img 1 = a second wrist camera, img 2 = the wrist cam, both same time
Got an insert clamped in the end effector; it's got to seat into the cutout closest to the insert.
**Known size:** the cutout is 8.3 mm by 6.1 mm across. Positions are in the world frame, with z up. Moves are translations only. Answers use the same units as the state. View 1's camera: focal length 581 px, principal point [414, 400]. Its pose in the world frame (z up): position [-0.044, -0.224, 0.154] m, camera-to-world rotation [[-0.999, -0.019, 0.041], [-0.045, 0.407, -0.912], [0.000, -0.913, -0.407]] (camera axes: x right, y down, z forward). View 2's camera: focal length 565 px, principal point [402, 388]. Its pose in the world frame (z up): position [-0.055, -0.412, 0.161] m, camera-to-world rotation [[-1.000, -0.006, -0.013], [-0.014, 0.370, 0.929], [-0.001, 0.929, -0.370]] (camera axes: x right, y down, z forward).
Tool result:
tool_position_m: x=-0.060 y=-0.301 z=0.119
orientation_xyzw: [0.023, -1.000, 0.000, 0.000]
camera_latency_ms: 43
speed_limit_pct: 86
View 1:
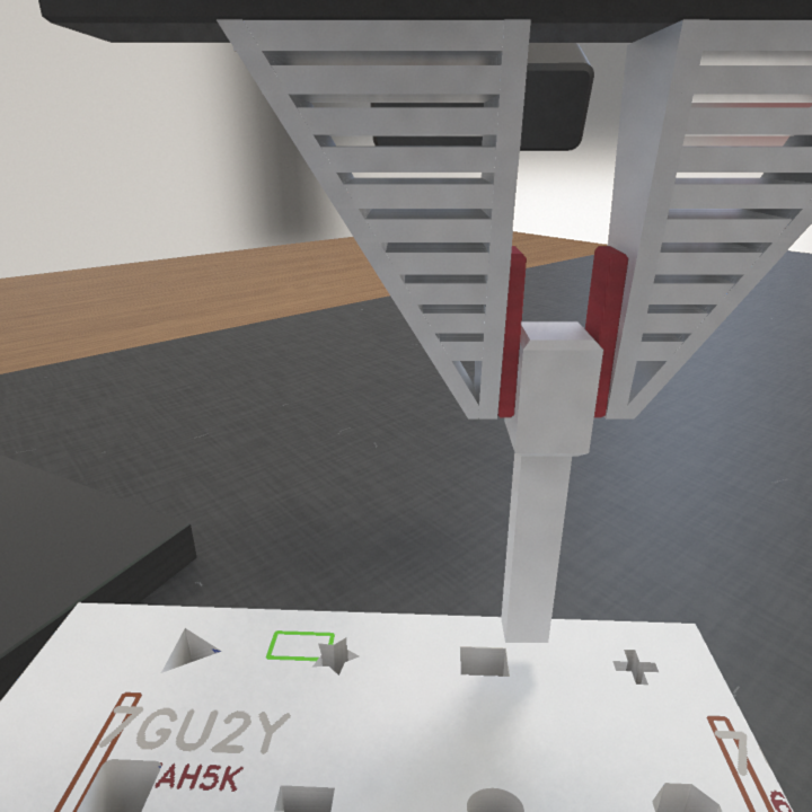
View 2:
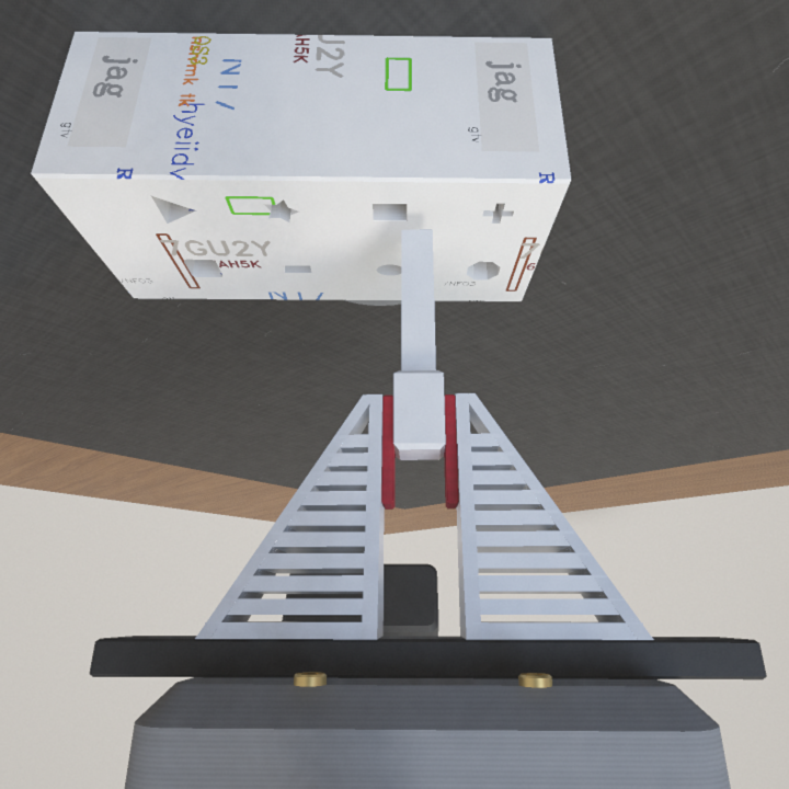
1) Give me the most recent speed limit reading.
86%

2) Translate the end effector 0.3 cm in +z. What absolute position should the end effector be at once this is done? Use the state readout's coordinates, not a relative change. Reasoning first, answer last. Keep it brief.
Now at x=-0.060 y=-0.301 z=0.119
Move by x=0.000 y=0.000 z=0.003
x: -0.060 + 0.000 = -0.060
y: -0.301 + 0.000 = -0.301
z: 0.119 + 0.003 = 0.122
Final answer: x=-0.060 y=-0.301 z=0.122
